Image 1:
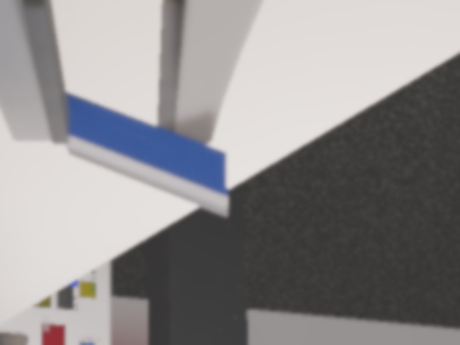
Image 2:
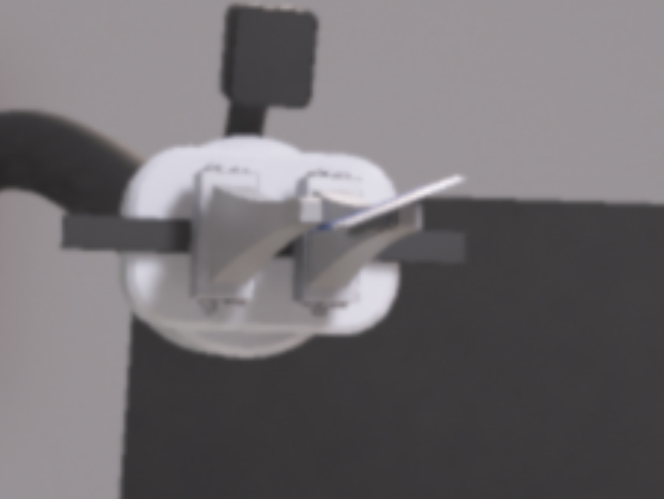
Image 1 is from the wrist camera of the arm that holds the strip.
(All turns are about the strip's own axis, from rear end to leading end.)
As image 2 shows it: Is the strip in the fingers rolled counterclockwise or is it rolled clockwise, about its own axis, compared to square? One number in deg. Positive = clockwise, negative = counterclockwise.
-23.3
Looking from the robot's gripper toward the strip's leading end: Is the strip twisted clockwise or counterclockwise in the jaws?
Clockwise
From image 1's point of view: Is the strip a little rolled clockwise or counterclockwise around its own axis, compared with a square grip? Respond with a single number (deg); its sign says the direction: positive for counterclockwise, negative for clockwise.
-23.3
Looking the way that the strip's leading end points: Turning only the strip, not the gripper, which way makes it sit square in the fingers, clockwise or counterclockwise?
Counterclockwise
